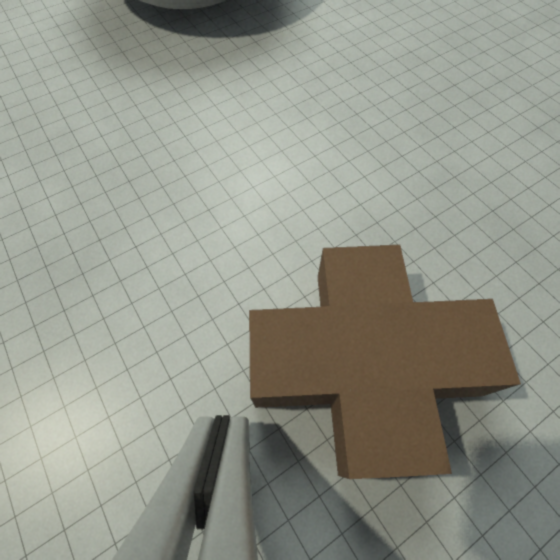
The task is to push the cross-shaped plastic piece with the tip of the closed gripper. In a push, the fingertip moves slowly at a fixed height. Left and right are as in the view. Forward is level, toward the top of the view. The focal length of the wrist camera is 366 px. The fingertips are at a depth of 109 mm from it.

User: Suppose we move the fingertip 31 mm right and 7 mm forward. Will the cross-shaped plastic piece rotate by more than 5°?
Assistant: No.

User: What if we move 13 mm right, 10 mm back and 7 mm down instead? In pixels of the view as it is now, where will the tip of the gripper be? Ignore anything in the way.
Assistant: (269, 466)

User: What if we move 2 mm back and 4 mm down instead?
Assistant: (225, 439)
